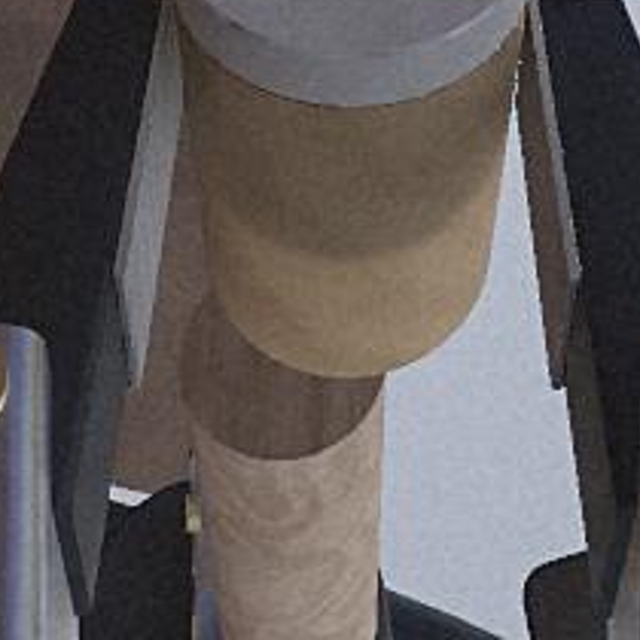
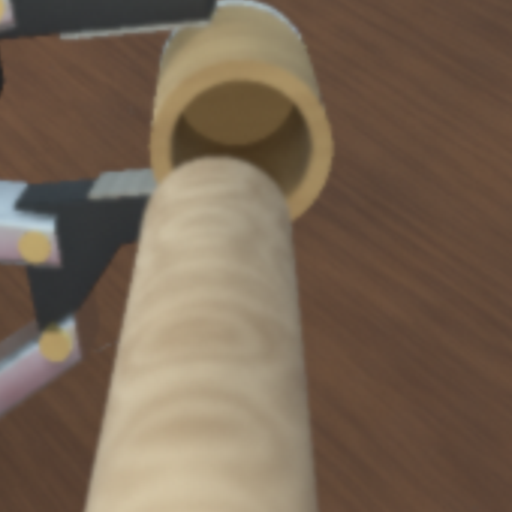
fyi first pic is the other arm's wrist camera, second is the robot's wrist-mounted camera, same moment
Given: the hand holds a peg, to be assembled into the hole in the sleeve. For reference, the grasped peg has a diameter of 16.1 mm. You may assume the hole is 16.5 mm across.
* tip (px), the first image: [283, 353]
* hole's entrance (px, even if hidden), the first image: [348, 235]
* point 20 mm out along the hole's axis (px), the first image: [346, 361]
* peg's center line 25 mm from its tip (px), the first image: [291, 492]
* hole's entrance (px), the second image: [241, 151]
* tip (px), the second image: [217, 228]
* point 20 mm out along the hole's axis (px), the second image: [245, 209]
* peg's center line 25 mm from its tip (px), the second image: [212, 322]
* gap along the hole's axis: 11 mm
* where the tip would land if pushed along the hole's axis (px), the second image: [217, 194]
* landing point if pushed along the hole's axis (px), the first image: [279, 278]
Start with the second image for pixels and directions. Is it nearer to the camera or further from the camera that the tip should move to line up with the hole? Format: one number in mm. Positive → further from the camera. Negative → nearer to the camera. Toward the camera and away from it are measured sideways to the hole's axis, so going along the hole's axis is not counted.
-5
